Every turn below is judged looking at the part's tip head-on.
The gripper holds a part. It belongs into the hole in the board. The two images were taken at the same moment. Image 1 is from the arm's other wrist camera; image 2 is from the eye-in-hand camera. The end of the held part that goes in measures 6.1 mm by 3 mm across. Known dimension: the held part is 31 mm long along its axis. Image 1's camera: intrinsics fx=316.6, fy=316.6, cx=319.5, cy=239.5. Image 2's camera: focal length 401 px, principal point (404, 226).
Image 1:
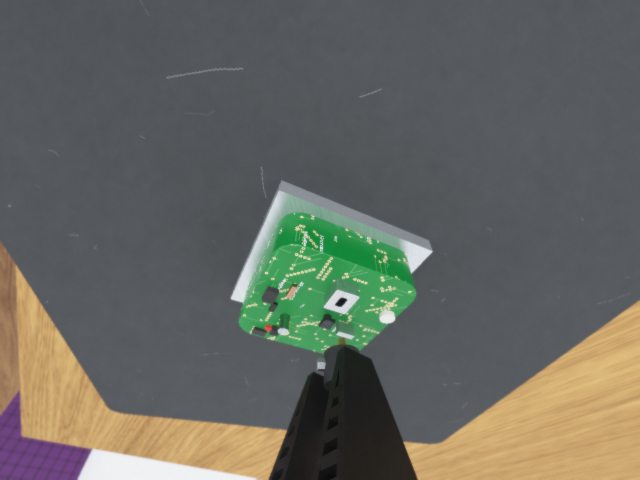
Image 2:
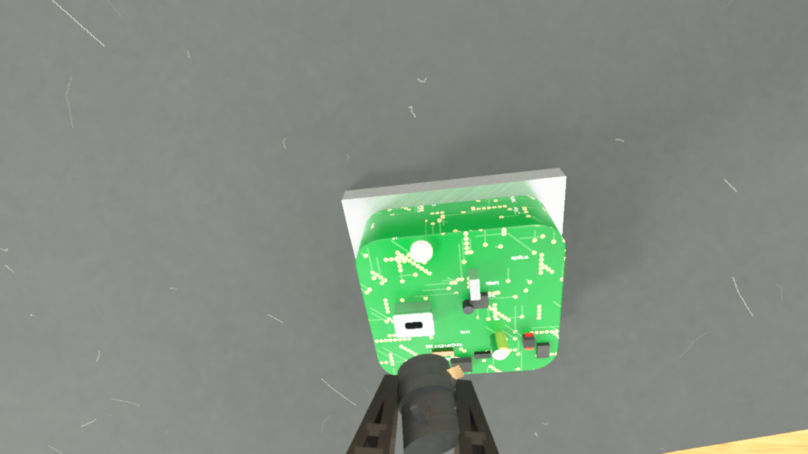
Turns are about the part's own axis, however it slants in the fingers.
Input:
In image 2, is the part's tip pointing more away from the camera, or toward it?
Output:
Away
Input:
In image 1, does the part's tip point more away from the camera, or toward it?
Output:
Away
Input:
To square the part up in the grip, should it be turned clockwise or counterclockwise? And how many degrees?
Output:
Counterclockwise, 26°
